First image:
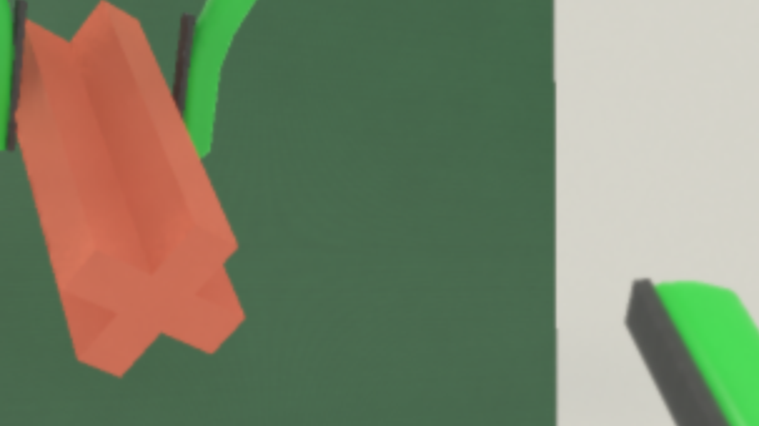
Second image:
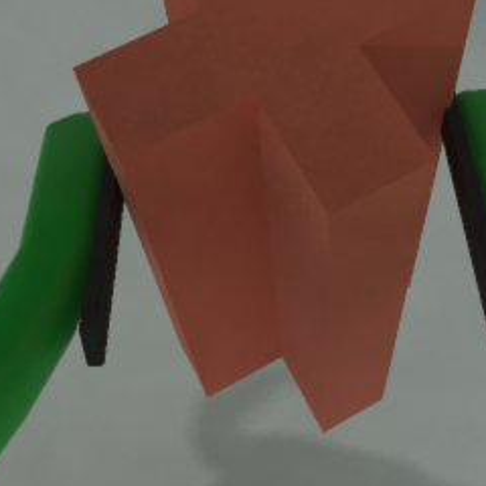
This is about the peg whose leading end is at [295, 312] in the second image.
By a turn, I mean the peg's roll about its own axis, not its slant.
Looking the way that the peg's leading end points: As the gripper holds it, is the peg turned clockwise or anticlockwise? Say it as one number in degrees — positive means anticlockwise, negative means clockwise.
25.6
